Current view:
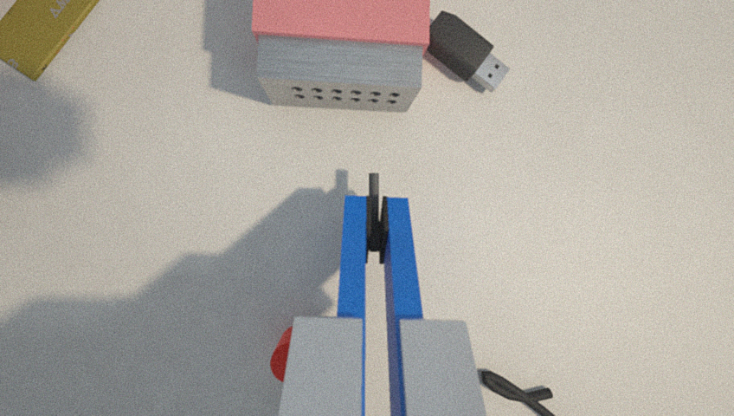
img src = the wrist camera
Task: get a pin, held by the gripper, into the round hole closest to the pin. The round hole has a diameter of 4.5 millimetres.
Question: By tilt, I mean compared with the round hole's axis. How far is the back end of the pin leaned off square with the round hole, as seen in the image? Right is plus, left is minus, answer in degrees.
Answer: 2°

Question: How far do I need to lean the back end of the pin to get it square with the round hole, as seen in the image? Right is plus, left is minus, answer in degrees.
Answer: -2°

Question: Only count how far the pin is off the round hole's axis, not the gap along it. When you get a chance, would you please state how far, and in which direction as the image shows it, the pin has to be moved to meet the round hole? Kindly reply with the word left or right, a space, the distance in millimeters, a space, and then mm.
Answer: left 1.0 mm

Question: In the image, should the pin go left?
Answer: Yes
